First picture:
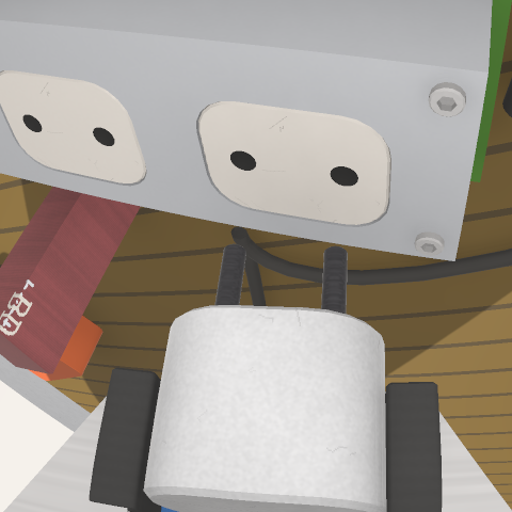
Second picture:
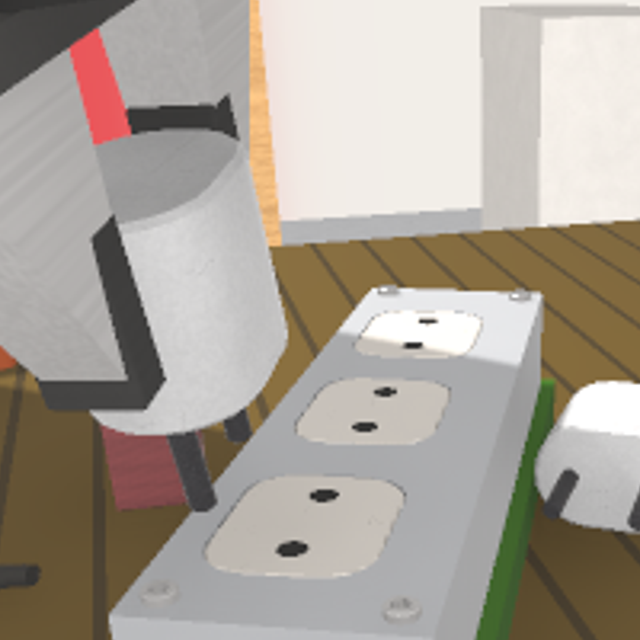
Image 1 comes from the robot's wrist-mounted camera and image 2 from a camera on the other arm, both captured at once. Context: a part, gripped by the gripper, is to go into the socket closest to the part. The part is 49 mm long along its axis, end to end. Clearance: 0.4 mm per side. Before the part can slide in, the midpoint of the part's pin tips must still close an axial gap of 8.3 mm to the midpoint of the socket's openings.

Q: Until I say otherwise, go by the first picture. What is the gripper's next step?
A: Tilt the part's back end 11° left, pivoting on its tip. Move the part 4 mm left and 13 mm towards the camera. Then push it straight in.
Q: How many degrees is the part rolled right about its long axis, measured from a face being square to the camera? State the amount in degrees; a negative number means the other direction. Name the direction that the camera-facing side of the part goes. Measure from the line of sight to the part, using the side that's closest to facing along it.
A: -9
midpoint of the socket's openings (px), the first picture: (292, 168)
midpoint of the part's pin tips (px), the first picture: (285, 250)
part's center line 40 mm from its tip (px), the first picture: (267, 459)
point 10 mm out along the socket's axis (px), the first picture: (276, 210)
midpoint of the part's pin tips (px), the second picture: (222, 470)
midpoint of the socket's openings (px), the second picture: (308, 521)
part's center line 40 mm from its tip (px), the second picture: (153, 237)
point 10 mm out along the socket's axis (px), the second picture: (303, 466)
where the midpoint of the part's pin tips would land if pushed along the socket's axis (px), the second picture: (229, 515)
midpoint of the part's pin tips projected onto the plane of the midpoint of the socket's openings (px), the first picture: (296, 216)
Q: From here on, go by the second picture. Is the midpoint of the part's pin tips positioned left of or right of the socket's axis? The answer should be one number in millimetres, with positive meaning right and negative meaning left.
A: -13
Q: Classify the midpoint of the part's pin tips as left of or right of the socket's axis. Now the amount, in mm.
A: left, 13 mm
